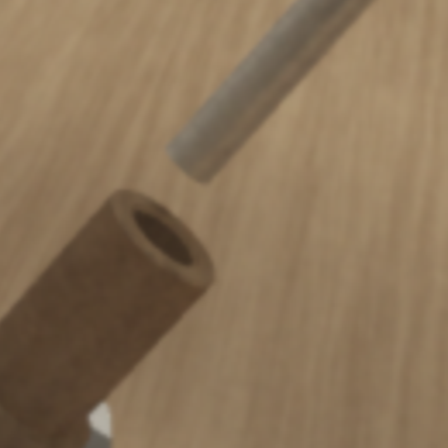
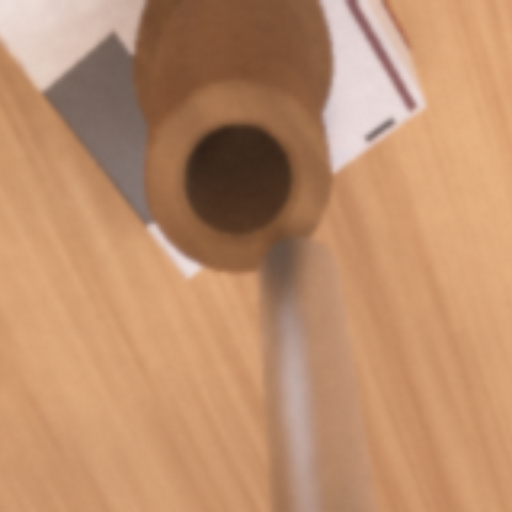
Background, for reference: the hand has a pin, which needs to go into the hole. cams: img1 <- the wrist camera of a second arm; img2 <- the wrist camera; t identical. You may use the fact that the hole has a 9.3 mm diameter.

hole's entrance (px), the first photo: (165, 235)
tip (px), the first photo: (187, 164)
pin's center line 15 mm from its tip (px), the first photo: (269, 74)
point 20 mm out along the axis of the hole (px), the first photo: (276, 112)
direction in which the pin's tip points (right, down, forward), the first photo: [-0.63, 0.72, 0.29]
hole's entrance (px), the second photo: (238, 184)
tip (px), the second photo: (298, 277)
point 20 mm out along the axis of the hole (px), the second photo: (242, 296)
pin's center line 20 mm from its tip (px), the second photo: (311, 404)
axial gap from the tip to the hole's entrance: 6.3 mm
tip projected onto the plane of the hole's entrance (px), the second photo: (294, 243)
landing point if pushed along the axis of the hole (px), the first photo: (154, 201)

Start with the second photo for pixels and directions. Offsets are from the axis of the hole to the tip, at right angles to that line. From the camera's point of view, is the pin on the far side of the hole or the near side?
The far side

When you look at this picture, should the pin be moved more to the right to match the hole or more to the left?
left

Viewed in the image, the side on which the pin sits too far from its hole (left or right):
Right

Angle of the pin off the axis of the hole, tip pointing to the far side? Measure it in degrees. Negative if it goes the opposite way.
0
